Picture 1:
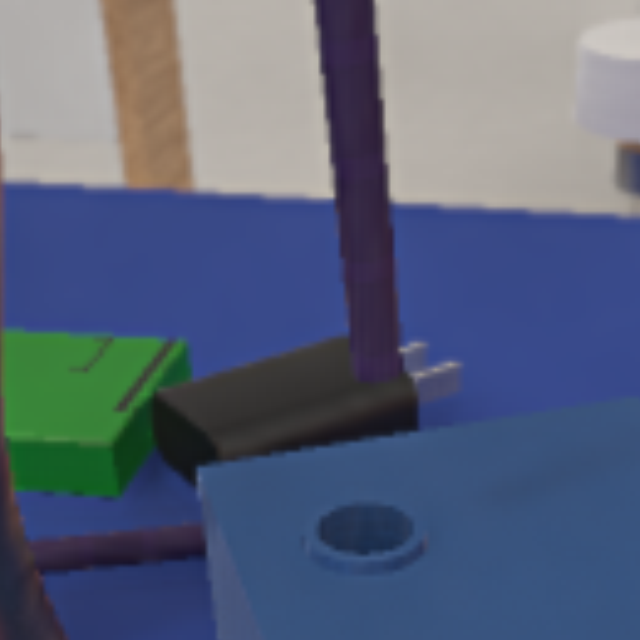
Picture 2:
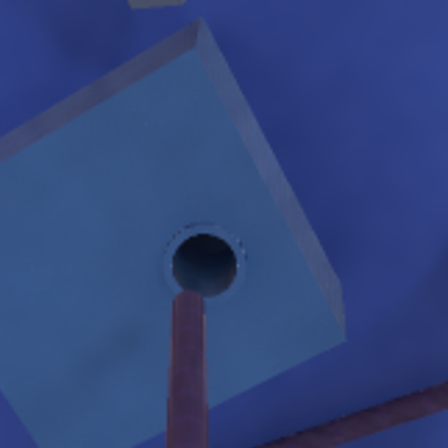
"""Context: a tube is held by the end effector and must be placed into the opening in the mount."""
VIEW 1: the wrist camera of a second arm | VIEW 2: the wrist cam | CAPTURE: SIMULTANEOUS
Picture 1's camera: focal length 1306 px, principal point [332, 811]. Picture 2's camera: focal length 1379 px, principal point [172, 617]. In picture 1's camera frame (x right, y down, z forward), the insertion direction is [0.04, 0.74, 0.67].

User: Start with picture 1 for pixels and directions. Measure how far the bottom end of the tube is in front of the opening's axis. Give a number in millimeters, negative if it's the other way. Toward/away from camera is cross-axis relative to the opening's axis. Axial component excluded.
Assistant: -0.1
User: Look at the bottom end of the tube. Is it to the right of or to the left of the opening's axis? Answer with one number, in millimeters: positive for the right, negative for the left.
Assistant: 2.2
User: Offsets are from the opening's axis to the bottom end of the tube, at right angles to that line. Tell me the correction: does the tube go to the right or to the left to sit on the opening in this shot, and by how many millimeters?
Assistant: To the left, 2.2 millimeters
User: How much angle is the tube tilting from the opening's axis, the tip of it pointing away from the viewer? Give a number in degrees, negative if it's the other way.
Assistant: 4
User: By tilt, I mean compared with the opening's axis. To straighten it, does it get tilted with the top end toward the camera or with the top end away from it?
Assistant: Top away
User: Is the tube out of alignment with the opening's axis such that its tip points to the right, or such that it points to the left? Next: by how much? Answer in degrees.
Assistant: Right, 4°
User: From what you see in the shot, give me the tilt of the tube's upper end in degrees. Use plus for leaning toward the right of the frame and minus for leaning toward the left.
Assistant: -4°
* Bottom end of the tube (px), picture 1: [378, 370]
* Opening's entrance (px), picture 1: [365, 528]
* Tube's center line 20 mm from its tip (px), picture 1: [363, 206]
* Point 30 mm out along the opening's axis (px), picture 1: [359, 308]
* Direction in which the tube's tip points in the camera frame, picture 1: [0.11, 0.69, 0.71]
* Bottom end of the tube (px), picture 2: [188, 306]
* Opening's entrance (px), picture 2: [204, 266]
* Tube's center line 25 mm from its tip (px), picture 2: [188, 344]
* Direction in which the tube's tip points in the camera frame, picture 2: [0.01, -0.47, 0.88]
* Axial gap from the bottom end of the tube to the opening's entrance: 22.1 mm
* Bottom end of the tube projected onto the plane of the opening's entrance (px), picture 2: [194, 269]
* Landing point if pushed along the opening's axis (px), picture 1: [381, 527]
